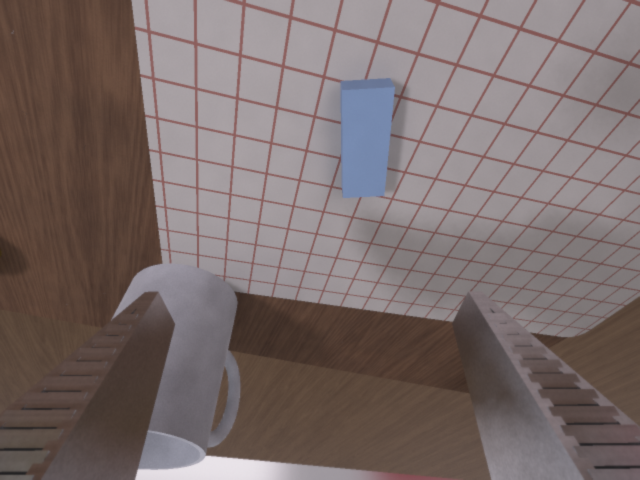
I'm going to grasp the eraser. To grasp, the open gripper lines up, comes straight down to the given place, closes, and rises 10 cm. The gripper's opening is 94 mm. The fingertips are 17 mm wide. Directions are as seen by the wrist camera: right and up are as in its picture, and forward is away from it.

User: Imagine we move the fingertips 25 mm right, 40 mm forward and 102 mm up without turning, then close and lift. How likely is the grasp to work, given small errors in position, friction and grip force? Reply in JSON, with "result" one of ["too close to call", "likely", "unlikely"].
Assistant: {"result": "too close to call"}

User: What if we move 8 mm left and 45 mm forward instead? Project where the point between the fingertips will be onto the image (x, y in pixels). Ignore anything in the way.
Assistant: (298, 288)

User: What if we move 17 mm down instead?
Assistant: (314, 361)
